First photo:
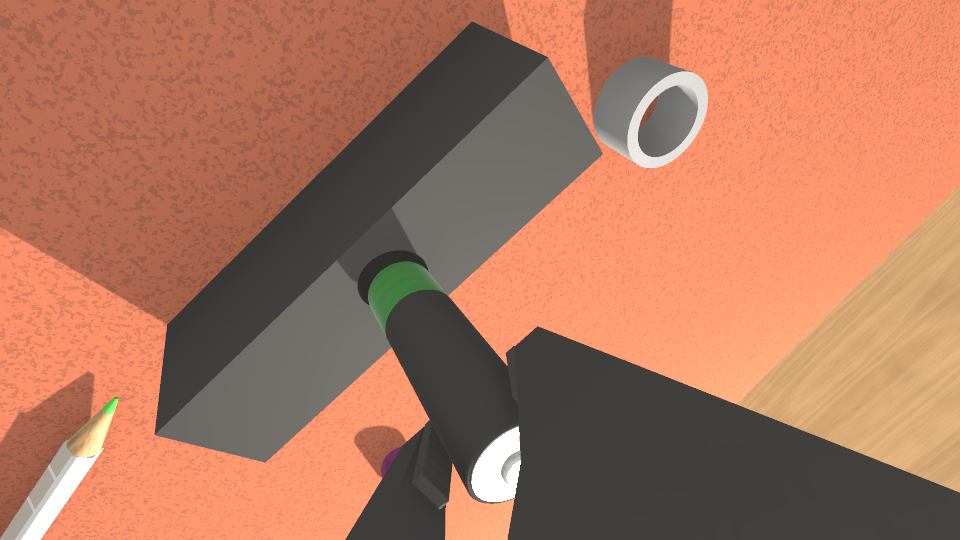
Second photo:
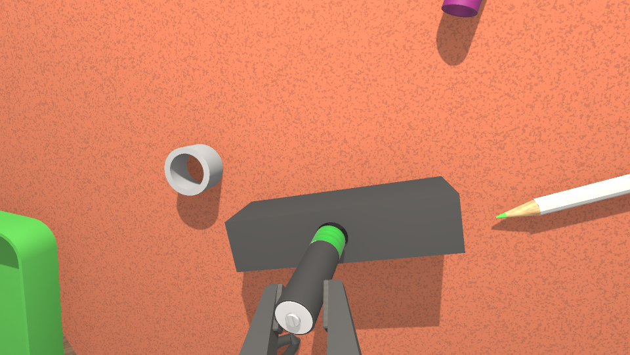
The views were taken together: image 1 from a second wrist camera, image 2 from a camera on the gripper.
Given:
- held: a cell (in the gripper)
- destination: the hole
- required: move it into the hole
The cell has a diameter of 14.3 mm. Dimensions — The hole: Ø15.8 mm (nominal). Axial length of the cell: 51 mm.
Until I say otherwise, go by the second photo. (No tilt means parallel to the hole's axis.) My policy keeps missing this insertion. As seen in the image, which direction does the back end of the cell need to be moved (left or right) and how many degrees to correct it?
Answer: Right, 4 degrees

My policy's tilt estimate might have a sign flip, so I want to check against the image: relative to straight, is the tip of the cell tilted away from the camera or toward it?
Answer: The tip is tilted toward the camera.

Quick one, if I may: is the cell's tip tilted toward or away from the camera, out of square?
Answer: Toward

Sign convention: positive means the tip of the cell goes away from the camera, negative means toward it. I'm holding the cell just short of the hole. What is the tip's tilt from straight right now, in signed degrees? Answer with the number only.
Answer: -9

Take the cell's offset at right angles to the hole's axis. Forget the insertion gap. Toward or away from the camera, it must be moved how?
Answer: Away from the camera
